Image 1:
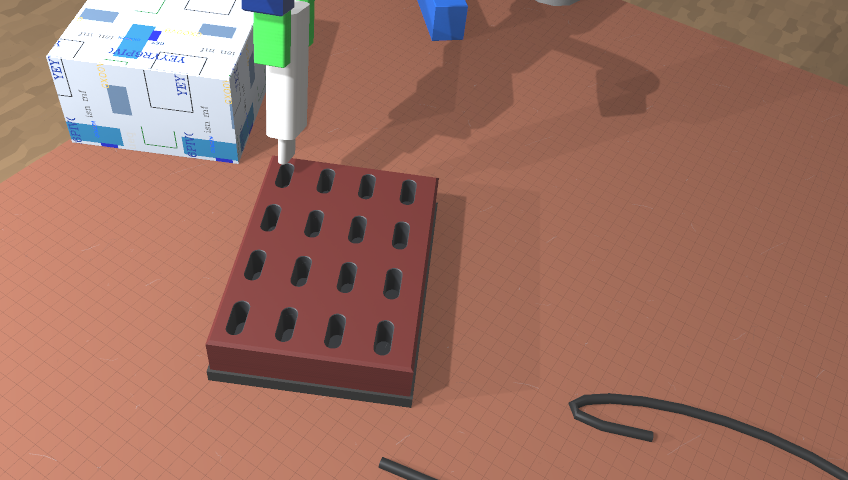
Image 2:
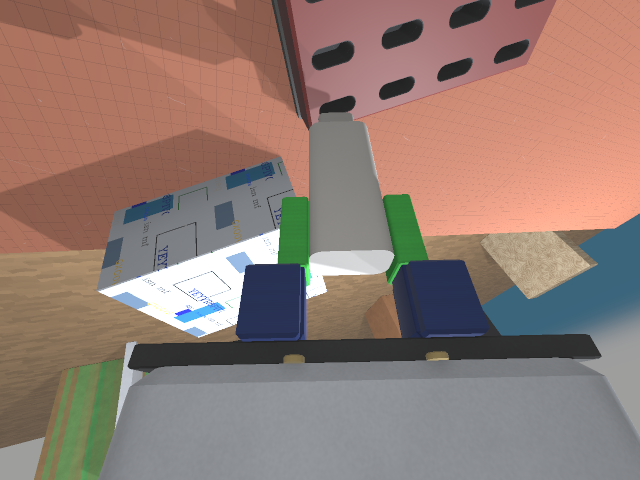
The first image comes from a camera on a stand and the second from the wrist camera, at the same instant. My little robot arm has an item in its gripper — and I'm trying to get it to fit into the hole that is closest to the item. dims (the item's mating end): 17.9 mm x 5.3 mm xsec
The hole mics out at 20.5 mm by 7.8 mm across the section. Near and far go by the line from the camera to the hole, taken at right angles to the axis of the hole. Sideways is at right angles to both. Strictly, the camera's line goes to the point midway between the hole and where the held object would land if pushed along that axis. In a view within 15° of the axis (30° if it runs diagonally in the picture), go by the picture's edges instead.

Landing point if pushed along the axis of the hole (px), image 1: (287, 170)

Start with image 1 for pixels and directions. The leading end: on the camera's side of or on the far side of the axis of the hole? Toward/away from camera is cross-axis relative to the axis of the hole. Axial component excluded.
Far side

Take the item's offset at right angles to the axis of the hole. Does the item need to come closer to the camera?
Yes.
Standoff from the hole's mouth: 9 mm

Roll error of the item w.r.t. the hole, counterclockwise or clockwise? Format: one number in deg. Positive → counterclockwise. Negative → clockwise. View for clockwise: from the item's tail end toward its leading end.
-7.5

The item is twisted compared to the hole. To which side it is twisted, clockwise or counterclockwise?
Clockwise
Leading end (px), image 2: (335, 117)
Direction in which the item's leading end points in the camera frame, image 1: [-0.10, 0.85, 0.51]
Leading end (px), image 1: (286, 158)
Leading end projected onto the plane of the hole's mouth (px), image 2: (329, 108)
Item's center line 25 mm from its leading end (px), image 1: (287, 117)
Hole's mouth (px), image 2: (337, 107)
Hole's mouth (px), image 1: (284, 175)
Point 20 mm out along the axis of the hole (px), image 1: (283, 148)

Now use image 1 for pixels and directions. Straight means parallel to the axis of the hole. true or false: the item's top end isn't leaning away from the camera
false

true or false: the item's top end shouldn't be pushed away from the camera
true

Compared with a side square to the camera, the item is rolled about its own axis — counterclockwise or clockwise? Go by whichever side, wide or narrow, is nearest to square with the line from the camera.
Clockwise

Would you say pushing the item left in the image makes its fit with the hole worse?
No

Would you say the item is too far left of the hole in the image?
No
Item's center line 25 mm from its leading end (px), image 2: (338, 147)

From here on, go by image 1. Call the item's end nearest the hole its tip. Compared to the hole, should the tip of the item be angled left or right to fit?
Right.
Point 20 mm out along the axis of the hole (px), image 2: (351, 125)
